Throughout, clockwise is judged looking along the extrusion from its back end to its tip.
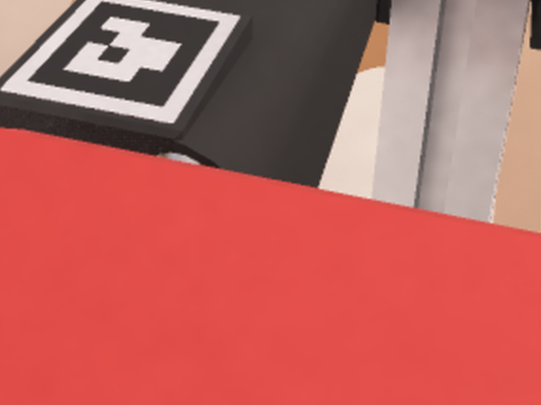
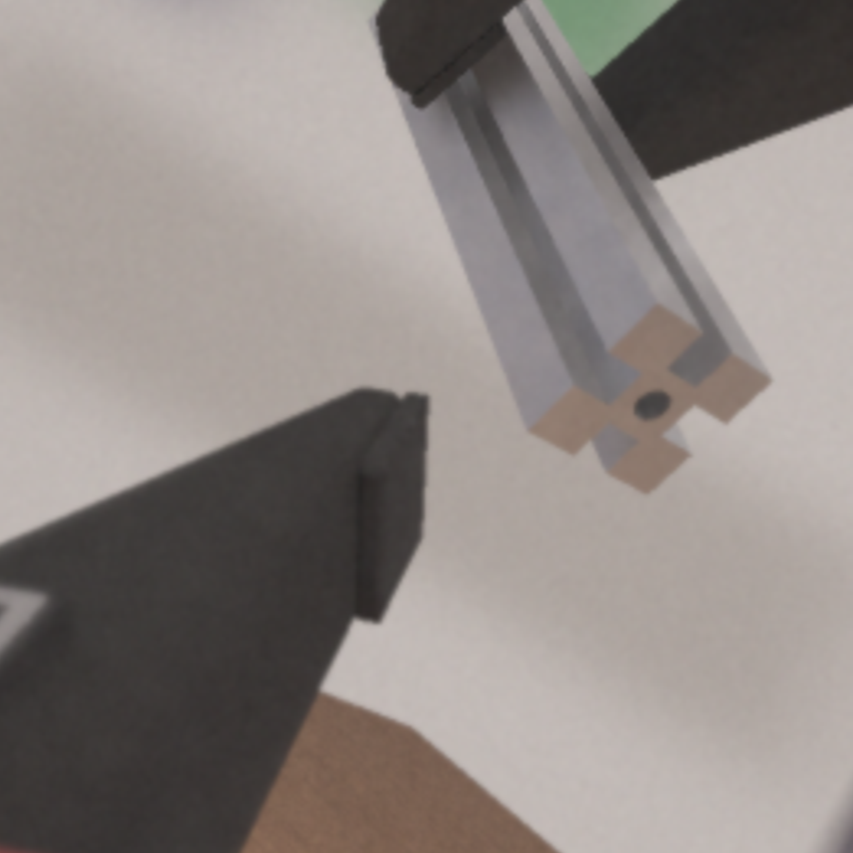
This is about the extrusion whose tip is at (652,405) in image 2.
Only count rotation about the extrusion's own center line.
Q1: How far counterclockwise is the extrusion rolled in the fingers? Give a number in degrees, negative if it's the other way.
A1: -5
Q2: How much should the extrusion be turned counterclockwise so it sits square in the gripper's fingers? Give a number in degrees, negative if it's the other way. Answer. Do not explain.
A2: +5
